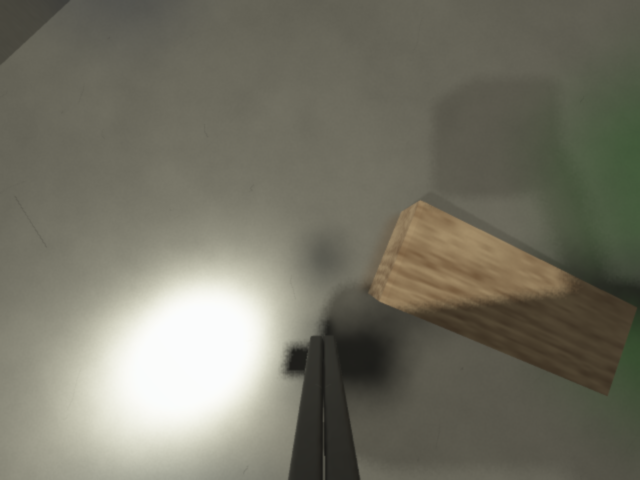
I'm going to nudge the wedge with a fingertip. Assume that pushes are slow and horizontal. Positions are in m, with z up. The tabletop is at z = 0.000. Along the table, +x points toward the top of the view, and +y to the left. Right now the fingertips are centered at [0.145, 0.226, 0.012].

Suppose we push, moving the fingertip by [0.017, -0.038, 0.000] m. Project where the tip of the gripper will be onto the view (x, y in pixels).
[421, 300]

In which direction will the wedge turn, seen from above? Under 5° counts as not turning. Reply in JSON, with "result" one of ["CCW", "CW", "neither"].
{"result": "CW"}

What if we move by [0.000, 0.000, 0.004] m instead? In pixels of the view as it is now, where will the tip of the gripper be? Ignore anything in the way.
[322, 348]
